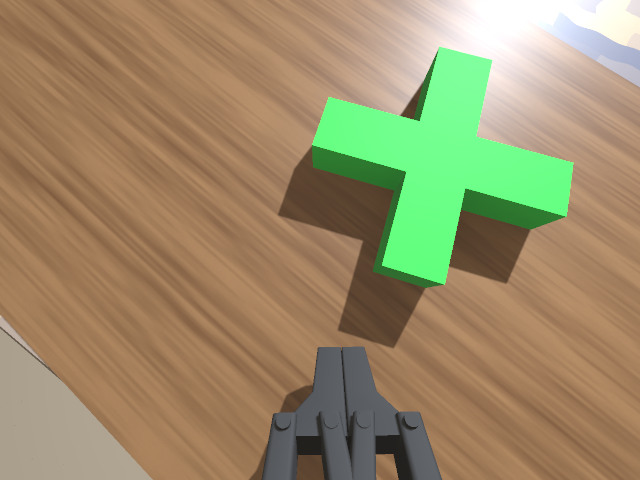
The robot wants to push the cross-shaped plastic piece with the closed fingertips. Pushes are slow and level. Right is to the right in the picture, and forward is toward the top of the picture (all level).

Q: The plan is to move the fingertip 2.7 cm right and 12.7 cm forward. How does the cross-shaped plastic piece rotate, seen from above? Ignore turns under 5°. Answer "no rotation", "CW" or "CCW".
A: CW

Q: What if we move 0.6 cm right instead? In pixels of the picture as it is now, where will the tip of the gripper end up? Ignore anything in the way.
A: [355, 357]
